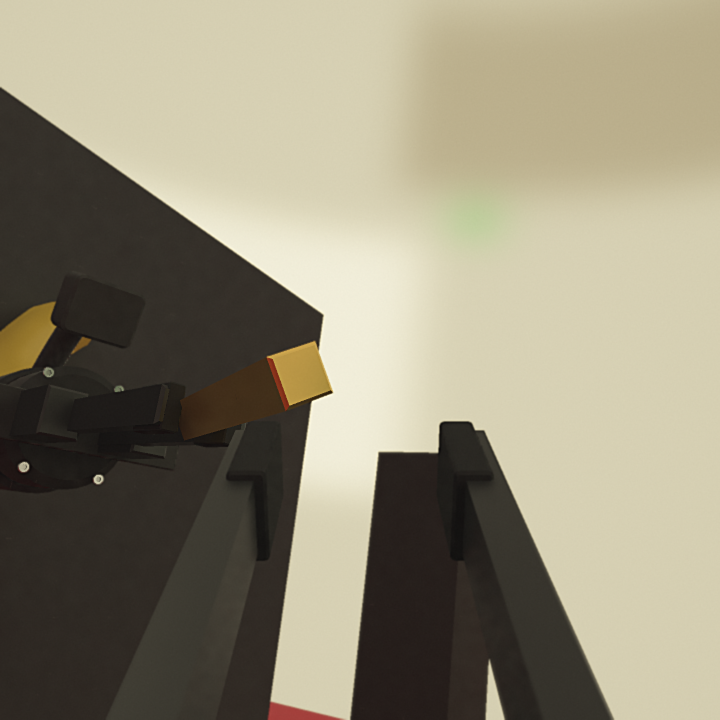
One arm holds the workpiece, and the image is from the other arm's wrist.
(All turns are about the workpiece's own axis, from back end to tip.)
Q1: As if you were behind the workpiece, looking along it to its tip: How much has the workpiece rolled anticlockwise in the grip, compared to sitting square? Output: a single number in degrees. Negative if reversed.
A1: -31
